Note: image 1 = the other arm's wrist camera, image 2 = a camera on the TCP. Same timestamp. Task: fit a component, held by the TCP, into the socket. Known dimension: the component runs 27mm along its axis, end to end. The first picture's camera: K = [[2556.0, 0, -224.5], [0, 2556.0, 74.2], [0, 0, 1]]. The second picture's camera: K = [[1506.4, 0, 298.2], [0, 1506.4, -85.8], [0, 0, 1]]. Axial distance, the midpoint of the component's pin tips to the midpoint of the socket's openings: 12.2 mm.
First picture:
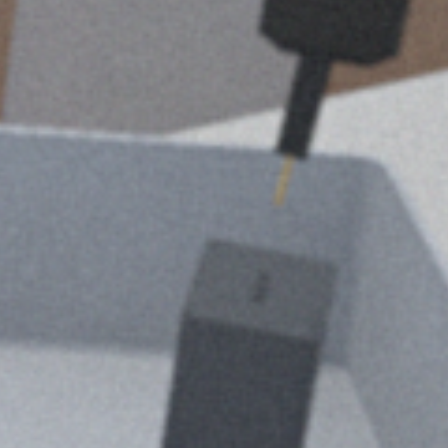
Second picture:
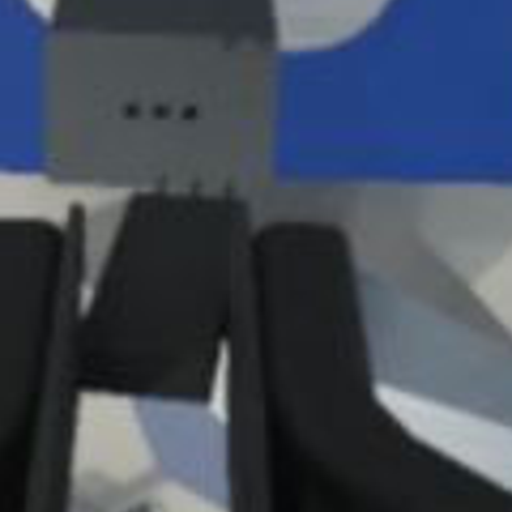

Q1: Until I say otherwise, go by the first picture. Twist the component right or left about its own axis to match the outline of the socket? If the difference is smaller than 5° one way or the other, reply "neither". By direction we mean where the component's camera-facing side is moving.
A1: neither
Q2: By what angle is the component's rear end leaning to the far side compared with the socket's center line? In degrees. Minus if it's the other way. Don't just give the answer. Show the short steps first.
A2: Tip at (279, 197)
10 mm back along its center line: (303, 107)
If it were straight, that would be at (294, 109)
The difference has a component of 4.7 px to the far side
At about 3.61 px/mm, that's 4.7 / 3.61 = 1.3 mm
Its rear end leans asin(1.3 / 10) = 7° that way, so its tip points to the near side
=> 7
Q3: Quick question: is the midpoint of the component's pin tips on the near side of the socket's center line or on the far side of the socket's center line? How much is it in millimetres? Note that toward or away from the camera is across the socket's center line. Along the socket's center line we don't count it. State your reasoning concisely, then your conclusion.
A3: The first picture: tip at (279, 197), socket at (261, 287)
The second picture: tip at (198, 183), socket at (161, 112)
Let g be the gap along the axis, d the offset away from the first picture's camera, and s the offset to the right in the first picture
s ≈ 0.2 mm
In the first picture it looks 9.6 mm out along the axis: 0.9 g + 0.44 d = 9.6
In the second picture it looks 3.1 mm across the axis (right is positive): -1.0 d - 0.05 s = 3.1
Solving: g = 12.2 mm, d = -3.1 mm
=> near side, 3.1 mm
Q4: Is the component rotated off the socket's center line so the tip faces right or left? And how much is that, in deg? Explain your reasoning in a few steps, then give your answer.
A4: Tip at (279, 197)
10 mm back along its center line: (303, 107)
If it were straight, that would be at (294, 109)
The difference has a component of 8.8 px right
At about 9.88 px/mm, that's 8.8 / 9.88 = 0.9 mm
Its rear end leans asin(0.9 / 10) = 5° that way, so its tip points left
=> left, 5°
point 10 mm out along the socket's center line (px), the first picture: (276, 203)
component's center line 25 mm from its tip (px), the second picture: (148, 356)
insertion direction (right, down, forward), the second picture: [-0.07, -0.35, 0.94]
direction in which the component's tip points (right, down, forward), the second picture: [0.06, -0.26, 0.96]
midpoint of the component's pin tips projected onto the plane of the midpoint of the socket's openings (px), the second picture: (197, 110)
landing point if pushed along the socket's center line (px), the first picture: (261, 300)
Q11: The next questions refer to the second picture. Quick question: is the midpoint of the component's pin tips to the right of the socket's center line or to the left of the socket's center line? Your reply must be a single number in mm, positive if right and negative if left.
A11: 3.2
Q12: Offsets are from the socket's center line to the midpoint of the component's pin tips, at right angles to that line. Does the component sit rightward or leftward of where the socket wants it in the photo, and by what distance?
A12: Rightward, 3.2 mm
